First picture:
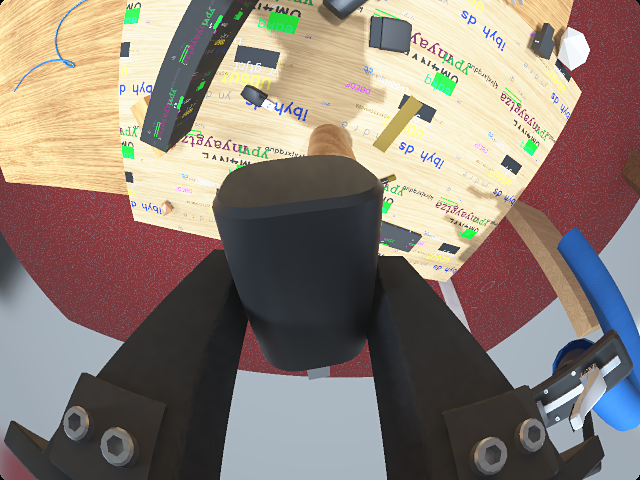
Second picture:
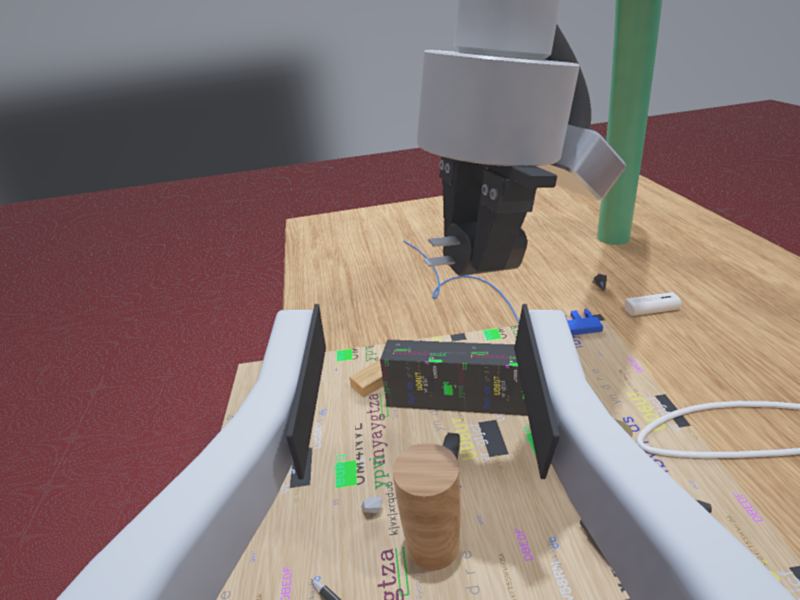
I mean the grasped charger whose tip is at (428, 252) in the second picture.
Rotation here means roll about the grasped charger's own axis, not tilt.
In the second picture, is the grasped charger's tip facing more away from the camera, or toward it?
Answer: Toward

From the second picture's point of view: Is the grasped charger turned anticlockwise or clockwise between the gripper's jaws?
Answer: Clockwise

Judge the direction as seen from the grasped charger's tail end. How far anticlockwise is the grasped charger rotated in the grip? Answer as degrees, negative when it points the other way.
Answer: 10

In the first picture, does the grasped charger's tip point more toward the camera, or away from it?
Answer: Away

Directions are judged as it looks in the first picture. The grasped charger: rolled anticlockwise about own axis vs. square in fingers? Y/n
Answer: Yes
